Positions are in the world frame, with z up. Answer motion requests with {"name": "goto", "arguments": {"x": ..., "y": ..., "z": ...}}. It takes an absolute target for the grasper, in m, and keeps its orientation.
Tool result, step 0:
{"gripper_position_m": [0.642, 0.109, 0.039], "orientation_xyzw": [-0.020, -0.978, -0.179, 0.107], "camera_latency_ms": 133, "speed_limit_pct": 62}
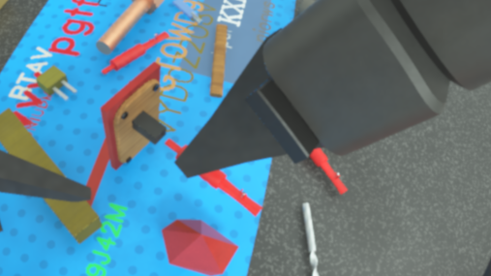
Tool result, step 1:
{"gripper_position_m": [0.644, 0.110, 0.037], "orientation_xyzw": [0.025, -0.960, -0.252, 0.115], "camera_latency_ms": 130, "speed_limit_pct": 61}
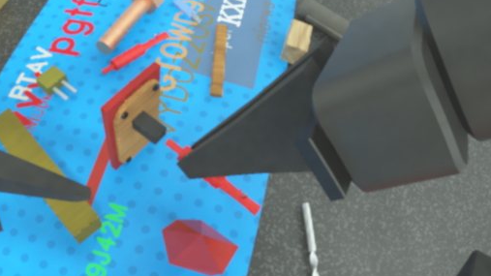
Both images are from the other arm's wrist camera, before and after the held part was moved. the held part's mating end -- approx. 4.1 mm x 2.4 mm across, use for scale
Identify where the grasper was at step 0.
[0.642, 0.109, 0.039]
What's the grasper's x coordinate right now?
0.644 m
